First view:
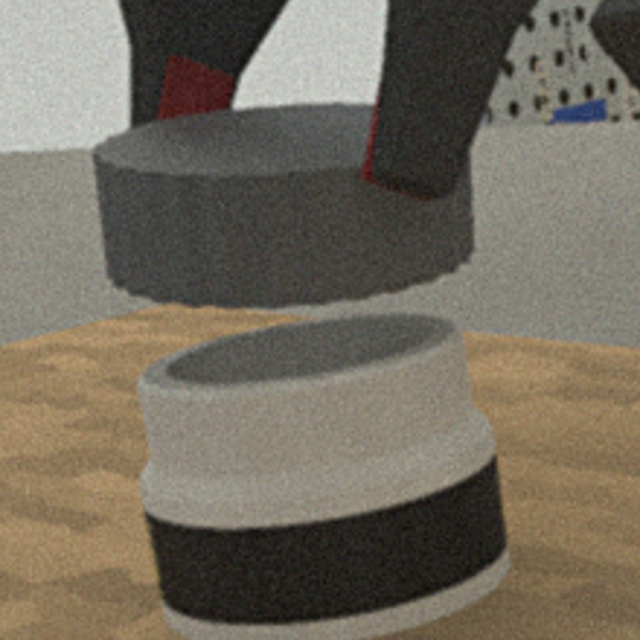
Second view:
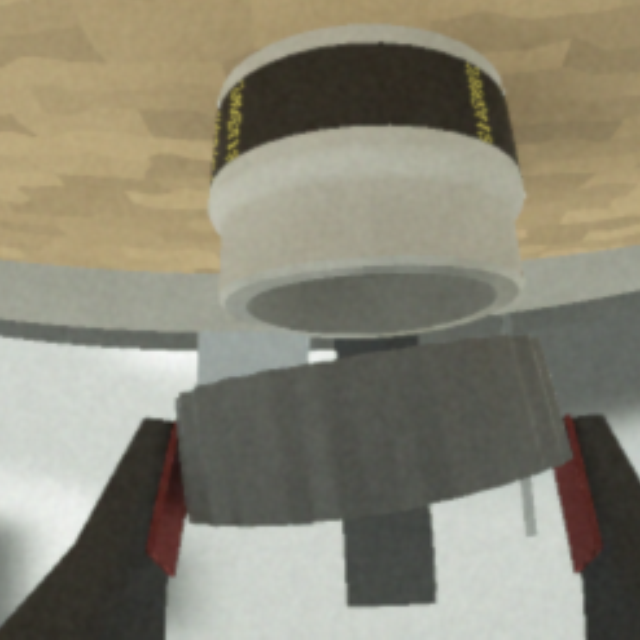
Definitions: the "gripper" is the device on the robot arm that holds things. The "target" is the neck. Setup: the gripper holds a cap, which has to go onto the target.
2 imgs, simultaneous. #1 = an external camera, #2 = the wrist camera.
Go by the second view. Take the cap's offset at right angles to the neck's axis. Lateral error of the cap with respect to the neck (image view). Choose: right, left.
Left
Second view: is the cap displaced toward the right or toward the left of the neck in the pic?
toward the left
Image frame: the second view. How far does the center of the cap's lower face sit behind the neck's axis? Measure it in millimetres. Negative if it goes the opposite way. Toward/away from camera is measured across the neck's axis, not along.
-3
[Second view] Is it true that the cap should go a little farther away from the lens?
Yes
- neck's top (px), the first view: [299, 349]
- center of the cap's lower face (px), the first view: [292, 259]
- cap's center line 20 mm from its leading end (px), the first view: [282, 139]
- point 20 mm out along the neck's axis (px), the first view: [280, 230]
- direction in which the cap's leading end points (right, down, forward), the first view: [0.05, 0.93, 0.36]
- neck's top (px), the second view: [372, 309]
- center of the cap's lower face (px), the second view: [360, 385]
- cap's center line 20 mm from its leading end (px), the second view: [382, 497]
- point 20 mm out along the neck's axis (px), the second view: [378, 416]
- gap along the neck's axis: 15 mm
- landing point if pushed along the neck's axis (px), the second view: [356, 305]
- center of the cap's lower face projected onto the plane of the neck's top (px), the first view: [305, 343]
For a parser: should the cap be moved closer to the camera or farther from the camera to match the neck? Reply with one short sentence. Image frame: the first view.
It should be moved closer to the camera.
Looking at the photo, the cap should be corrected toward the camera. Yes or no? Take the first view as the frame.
Yes
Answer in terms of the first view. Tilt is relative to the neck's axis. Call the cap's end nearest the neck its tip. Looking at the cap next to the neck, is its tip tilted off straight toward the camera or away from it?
Its tip is tilted off away from the camera.
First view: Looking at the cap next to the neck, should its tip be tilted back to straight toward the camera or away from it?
Its tip should be tilted back toward the camera.
